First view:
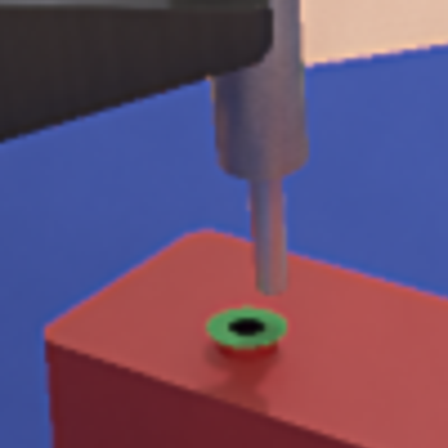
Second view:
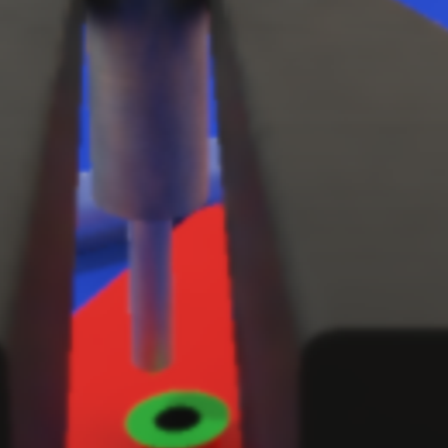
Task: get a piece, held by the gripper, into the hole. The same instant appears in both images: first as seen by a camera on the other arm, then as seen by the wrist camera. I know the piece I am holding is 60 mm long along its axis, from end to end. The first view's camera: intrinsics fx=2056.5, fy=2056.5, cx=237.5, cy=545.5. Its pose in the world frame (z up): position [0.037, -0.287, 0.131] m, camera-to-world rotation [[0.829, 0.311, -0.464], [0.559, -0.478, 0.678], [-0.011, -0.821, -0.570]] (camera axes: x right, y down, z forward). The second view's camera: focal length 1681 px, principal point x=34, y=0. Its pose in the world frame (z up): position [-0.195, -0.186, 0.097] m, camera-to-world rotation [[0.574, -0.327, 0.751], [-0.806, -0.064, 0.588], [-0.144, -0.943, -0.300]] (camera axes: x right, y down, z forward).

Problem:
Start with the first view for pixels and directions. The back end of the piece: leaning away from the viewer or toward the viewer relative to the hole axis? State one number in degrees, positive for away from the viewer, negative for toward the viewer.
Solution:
-6

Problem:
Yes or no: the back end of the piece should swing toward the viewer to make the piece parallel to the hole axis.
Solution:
No

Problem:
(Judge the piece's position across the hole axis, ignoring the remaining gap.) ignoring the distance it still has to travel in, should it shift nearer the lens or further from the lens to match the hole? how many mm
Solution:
nearer the lens, 1.7 mm

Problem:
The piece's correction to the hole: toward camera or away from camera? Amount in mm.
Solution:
Toward camera, 1.7 mm.

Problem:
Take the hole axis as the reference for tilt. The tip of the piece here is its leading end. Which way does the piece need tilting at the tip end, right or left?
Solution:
Left

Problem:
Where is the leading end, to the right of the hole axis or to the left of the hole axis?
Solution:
Right

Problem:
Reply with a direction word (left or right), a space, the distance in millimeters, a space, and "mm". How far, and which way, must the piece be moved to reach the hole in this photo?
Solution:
left 3.1 mm
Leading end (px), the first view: x=273, y=289
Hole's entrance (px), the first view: x=246, y=327
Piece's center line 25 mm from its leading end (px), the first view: x=258, y=101
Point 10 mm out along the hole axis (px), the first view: x=246, y=251
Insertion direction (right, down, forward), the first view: [0.01, 0.82, 0.57]
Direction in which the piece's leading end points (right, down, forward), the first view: [0.07, 0.75, 0.65]
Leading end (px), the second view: x=152, y=364
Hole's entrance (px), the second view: x=177, y=419
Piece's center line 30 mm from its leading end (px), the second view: x=147, y=70
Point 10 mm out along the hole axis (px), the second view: x=164, y=323
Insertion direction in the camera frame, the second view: [0.14, 0.94, 0.30]
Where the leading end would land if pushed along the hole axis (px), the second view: x=158, y=403
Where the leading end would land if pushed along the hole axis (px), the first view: x=273, y=320
